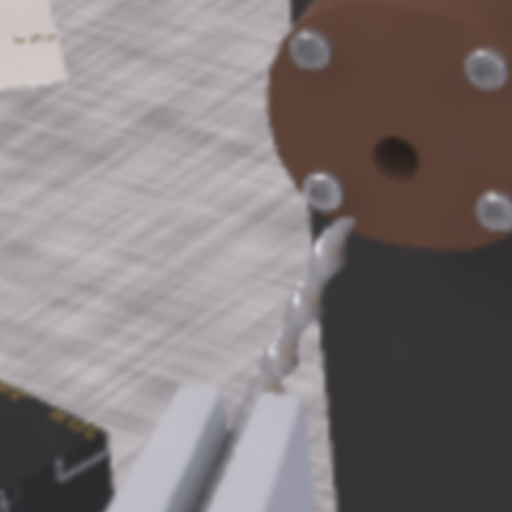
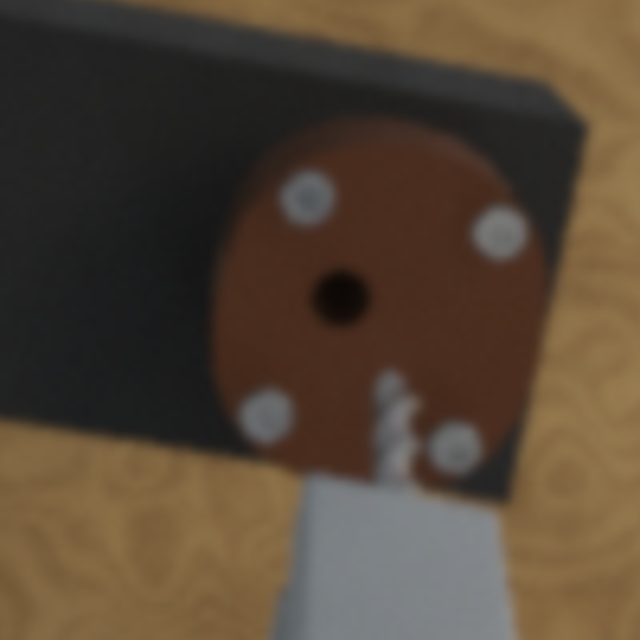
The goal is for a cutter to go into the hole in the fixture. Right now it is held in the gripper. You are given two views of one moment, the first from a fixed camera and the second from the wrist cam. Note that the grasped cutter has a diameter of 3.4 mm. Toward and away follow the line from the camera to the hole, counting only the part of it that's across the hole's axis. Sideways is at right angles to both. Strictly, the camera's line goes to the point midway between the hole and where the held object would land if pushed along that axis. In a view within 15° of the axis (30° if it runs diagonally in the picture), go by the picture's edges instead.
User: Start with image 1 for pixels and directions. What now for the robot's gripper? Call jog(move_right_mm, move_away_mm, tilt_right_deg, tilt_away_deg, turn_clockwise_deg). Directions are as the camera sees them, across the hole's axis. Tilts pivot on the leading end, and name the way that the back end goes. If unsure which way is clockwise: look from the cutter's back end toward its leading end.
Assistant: jog(0.3, 4.1, -7, 1, 0)
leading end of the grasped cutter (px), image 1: (341, 227)
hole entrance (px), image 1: (395, 158)
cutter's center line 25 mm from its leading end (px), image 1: (274, 375)
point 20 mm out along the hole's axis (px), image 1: (322, 257)
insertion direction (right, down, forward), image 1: [0.37, -0.44, 0.82]
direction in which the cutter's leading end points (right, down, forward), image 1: [0.26, -0.51, 0.82]
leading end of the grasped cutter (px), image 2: (397, 390)
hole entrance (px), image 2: (340, 298)
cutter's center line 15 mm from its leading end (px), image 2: (396, 464)
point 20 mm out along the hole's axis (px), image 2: (357, 356)
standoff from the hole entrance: 20 mm
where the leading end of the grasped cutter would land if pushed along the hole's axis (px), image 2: (377, 331)
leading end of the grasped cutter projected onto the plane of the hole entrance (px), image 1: (413, 130)
